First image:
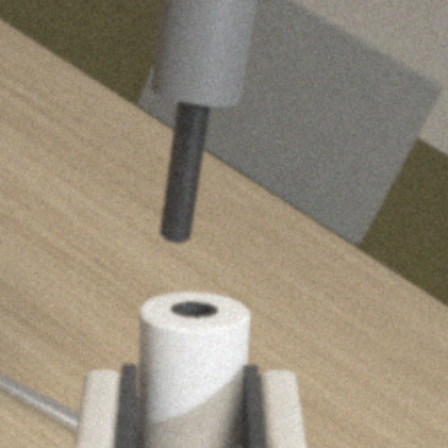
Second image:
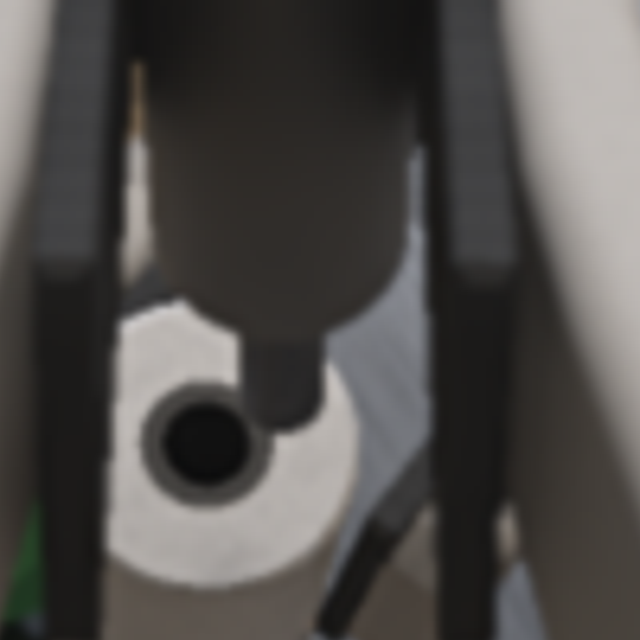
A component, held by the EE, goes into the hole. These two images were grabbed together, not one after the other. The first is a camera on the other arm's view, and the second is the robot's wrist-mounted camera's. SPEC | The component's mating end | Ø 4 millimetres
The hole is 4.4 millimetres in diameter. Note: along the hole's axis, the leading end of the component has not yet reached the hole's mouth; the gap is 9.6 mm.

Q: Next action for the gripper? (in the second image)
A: Swing the component's tail end 5° to the right and 4° toward the viewer, pivoting on its tip. Move the component 3 mm to the left. Then slide it straight in.
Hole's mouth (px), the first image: (194, 309)
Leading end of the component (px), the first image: (174, 239)
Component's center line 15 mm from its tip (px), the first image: (191, 119)
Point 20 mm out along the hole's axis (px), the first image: (200, 155)
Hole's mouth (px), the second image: (206, 444)
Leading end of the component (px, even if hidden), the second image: (282, 399)
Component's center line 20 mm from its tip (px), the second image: (279, 201)
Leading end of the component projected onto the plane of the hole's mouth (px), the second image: (268, 463)
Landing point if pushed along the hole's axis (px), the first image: (172, 311)
